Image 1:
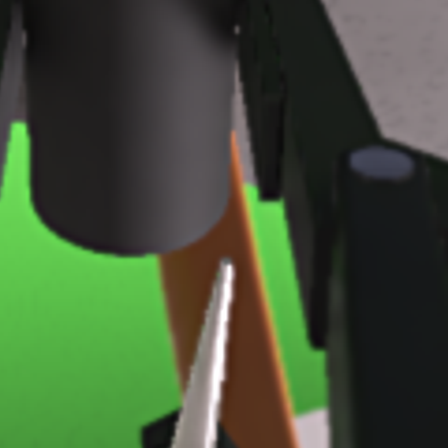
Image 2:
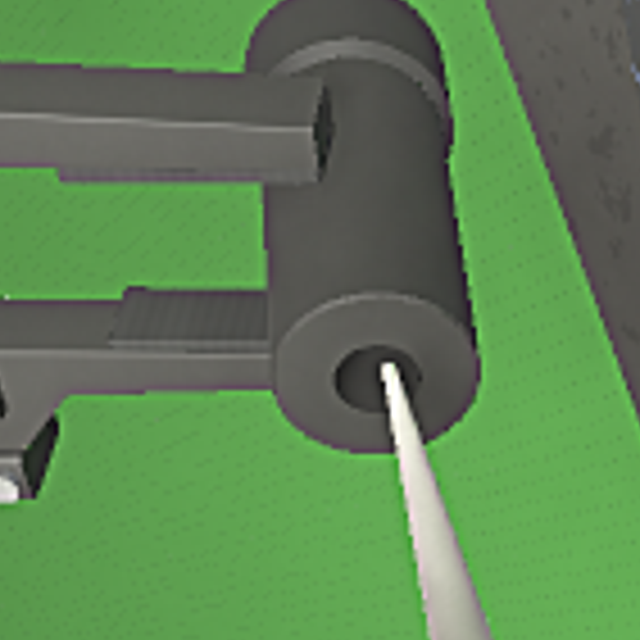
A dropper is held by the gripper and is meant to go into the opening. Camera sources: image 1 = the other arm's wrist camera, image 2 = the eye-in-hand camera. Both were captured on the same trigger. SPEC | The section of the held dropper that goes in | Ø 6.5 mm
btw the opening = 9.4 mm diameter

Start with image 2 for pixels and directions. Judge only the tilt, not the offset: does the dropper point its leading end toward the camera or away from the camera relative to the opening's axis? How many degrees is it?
Toward, 4°
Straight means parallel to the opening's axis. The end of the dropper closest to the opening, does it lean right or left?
It leans left.
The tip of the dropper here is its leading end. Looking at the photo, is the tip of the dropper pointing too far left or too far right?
It's pointing too far left.
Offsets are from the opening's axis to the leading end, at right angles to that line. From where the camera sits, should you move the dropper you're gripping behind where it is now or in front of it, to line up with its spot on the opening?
Behind
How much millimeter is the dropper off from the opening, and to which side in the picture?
1.3 mm to the right
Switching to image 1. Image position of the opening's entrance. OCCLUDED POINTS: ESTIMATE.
[129, 190]
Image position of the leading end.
[226, 261]
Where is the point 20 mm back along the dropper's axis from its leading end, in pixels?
[207, 366]
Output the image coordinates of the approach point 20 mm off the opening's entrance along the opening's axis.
[127, 318]
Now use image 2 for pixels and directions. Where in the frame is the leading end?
[389, 368]
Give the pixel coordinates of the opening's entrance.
[377, 379]
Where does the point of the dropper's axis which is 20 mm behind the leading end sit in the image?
[428, 517]
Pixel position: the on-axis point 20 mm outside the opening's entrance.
[391, 509]
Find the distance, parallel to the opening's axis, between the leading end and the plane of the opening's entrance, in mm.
12.3 mm
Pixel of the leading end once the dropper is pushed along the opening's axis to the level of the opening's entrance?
[380, 291]
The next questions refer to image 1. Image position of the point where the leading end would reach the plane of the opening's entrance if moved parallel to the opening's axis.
[231, 181]
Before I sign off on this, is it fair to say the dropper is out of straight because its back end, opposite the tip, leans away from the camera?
Yes
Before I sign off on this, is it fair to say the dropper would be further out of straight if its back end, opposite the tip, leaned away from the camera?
Yes
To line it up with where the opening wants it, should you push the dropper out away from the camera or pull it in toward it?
Pull in
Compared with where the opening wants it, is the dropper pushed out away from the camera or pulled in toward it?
Pushed out
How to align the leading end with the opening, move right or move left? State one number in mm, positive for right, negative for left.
-11.6
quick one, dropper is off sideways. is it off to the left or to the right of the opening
to the right
